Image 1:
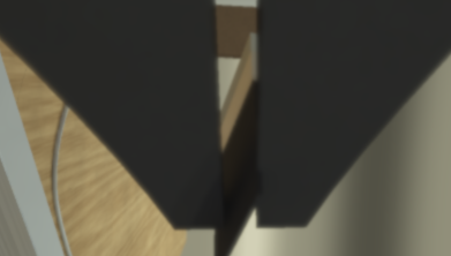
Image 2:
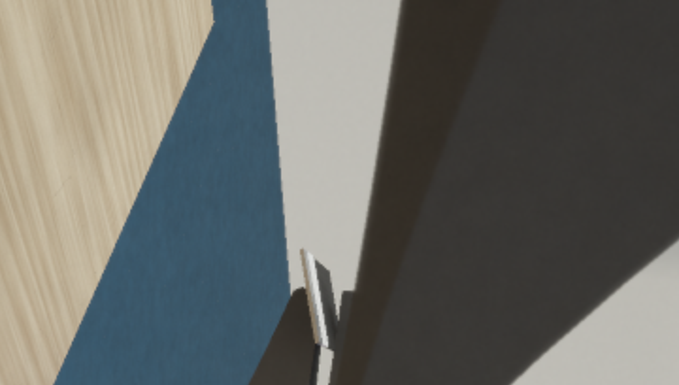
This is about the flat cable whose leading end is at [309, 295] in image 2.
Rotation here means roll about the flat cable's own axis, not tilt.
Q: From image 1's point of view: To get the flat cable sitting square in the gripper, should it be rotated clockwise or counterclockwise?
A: Counterclockwise

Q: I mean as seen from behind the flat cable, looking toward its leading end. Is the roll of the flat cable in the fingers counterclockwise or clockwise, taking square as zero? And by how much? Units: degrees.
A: Clockwise, 17 degrees
